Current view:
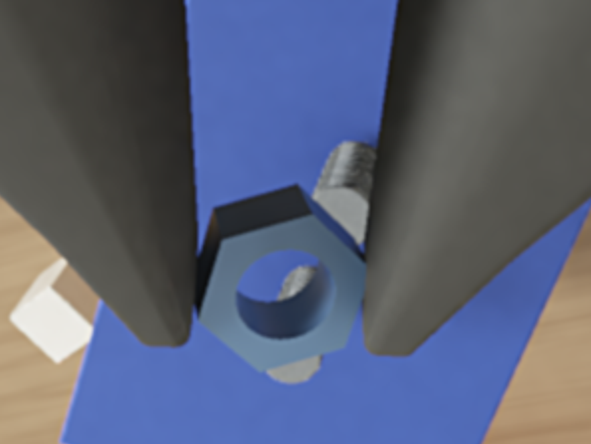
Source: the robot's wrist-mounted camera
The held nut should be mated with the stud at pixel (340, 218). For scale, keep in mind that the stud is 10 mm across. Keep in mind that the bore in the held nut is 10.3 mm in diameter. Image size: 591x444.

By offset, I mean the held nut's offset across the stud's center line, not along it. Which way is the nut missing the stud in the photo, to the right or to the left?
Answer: It's missing it to the left.
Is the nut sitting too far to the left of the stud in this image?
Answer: Yes
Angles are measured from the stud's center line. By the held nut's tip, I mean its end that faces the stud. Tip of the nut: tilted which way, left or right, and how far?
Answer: 20° to the left
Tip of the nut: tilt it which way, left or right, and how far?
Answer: 20° to the right
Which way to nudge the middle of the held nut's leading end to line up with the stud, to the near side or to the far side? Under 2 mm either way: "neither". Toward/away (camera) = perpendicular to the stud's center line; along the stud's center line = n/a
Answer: Far side
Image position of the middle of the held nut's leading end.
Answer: (272, 259)
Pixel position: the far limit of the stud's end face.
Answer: (328, 247)
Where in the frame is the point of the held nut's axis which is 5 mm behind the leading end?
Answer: (279, 280)
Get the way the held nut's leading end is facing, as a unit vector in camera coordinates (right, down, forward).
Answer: [-0.18, -0.43, 0.89]
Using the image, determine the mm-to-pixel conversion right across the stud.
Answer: 7.1
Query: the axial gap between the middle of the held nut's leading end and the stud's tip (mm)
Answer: 37.2 mm
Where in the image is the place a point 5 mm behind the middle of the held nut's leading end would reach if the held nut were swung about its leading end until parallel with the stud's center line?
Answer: (264, 276)
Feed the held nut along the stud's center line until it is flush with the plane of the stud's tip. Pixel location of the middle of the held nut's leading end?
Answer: (316, 164)
